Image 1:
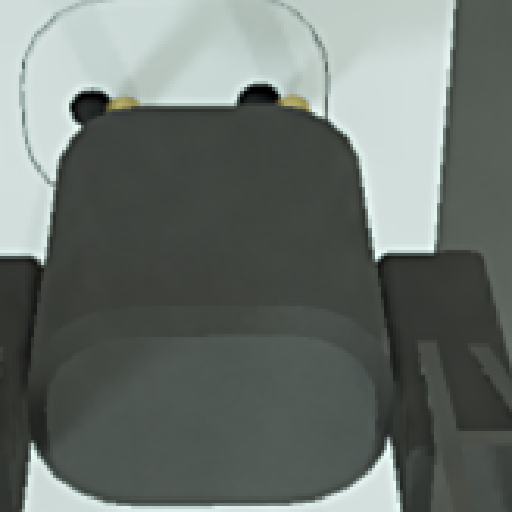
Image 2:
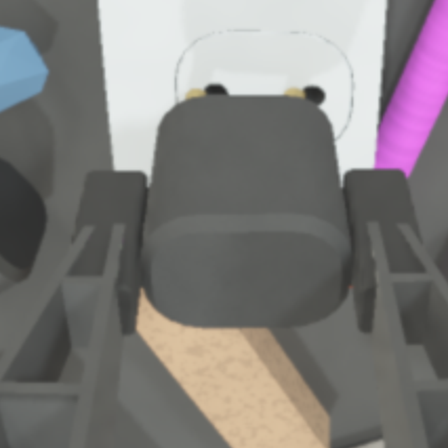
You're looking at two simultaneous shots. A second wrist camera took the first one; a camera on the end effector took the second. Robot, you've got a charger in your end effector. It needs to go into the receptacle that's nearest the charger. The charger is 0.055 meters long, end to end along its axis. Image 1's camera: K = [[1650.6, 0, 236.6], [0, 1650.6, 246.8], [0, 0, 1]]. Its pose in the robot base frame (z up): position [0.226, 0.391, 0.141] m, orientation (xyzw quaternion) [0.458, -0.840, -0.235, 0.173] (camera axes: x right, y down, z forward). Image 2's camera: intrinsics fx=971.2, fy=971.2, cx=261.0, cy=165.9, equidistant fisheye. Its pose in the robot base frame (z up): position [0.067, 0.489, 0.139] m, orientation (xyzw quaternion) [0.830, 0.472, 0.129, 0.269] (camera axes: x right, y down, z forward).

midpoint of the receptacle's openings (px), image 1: (175, 105)
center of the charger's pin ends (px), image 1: (208, 109)
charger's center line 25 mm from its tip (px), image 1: (209, 231)
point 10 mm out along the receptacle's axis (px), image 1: (179, 150)
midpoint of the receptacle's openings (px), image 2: (264, 95)
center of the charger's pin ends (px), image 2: (244, 96)
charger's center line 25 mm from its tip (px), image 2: (245, 168)
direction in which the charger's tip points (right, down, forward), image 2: [-0.02, -0.56, 0.83]
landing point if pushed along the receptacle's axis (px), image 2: (245, 94)
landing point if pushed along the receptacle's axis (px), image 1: (208, 106)
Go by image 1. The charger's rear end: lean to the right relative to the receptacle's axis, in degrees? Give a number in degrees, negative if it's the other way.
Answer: -3
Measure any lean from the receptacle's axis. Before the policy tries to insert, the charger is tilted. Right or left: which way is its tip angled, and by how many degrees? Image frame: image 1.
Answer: Right, 3 degrees
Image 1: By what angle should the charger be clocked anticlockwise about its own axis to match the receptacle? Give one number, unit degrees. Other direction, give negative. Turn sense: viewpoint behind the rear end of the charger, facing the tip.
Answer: 0
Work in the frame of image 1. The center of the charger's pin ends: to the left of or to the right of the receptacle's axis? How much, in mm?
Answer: right, 3.7 mm
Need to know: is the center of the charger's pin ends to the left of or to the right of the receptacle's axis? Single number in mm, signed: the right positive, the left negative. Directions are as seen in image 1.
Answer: 3.7
